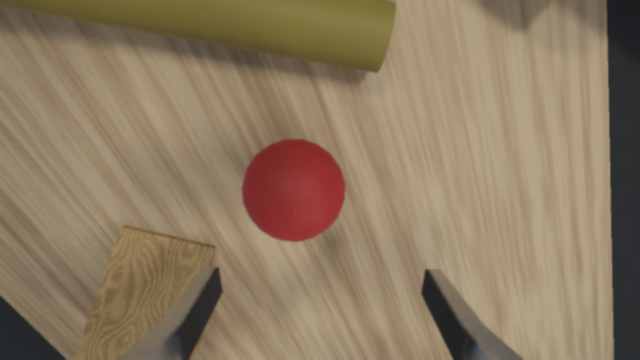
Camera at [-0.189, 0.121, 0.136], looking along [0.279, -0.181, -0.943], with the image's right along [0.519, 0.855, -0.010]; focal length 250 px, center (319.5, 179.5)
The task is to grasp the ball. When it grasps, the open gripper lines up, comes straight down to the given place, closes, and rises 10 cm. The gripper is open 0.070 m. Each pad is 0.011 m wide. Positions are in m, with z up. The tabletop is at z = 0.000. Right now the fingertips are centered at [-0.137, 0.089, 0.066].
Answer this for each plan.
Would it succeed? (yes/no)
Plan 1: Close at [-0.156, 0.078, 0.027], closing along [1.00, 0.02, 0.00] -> yes
